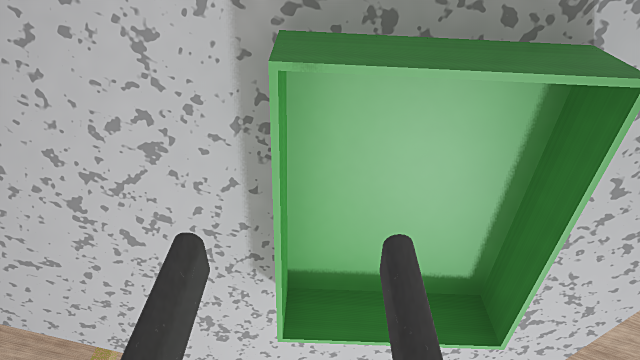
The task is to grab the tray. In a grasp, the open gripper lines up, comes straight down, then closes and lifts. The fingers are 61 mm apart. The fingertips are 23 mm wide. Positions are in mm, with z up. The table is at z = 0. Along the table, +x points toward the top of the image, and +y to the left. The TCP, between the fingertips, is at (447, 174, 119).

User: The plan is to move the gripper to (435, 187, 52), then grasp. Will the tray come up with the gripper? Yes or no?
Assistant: No

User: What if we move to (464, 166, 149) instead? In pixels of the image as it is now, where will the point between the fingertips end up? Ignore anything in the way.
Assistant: (314, 290)

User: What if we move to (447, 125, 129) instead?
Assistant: (440, 276)

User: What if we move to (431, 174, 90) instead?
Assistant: (299, 230)

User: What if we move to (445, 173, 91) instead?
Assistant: (302, 206)

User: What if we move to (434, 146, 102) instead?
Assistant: (368, 244)

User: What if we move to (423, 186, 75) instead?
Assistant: (277, 221)

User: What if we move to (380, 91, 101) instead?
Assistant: (472, 324)
